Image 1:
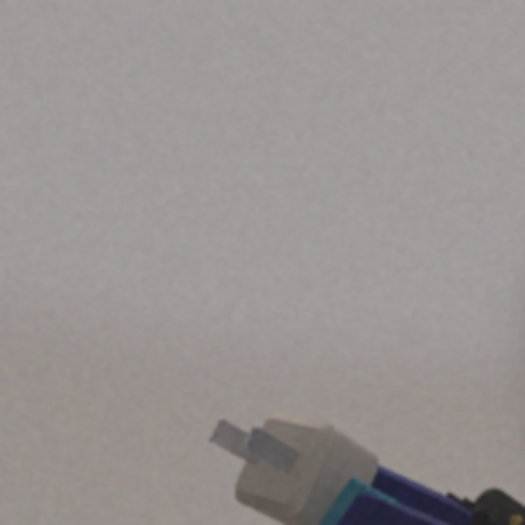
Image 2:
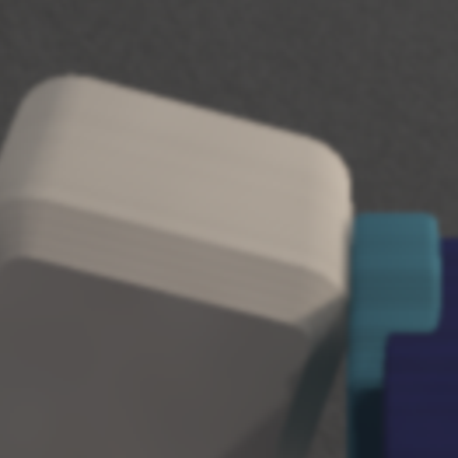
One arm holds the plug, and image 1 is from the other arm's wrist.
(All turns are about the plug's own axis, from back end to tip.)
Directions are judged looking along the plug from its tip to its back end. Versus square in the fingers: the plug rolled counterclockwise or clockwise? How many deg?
Counterclockwise, 18 deg
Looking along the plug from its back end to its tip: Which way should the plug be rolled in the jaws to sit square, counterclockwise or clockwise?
Counterclockwise
